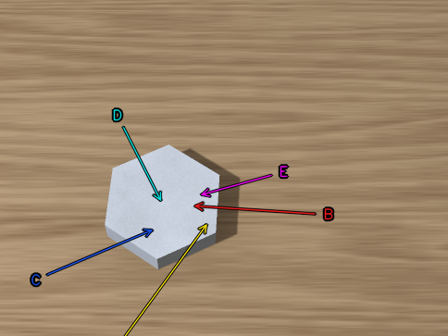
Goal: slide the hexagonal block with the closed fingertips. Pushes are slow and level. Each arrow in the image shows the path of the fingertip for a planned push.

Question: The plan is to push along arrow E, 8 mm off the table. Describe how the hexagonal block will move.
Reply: It slides along with almost no turn.
